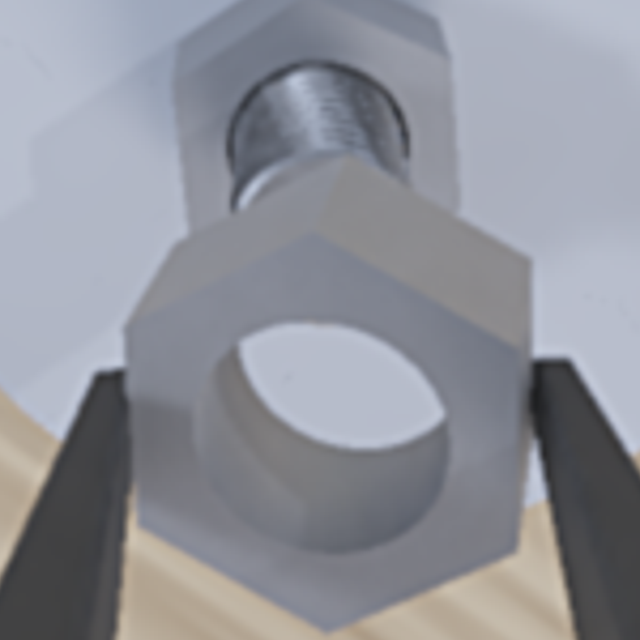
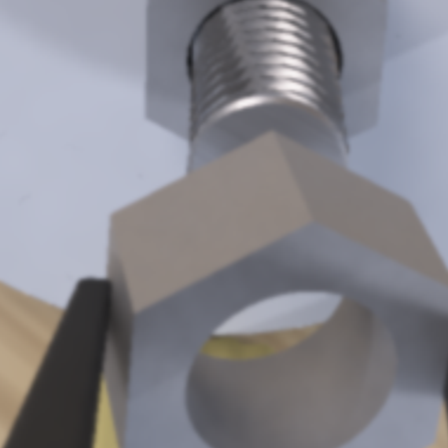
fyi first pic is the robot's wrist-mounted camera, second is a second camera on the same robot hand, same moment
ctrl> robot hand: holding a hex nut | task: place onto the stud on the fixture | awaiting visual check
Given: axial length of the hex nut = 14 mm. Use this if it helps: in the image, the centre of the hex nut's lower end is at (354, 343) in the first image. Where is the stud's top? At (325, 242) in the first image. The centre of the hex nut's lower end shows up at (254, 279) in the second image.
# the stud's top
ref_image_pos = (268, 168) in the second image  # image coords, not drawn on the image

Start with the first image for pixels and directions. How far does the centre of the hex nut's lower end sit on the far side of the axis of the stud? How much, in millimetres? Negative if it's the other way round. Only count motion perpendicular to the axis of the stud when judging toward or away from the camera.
+0.2
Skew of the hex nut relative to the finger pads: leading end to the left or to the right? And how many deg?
right, 11.7°
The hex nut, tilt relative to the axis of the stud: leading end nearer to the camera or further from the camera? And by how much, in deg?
nearer, 0.1°
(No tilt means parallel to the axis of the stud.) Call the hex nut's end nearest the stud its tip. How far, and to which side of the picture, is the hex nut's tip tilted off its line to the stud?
11.8° to the right
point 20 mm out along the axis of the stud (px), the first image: (333, 355)
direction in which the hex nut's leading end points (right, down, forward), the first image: [0.17, -0.31, 0.94]
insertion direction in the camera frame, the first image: [-0.04, -0.30, 0.95]
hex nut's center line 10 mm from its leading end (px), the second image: (281, 352)
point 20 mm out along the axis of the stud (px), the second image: (272, 294)
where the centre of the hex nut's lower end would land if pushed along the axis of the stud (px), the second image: (252, 166)
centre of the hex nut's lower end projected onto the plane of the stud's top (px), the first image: (344, 242)
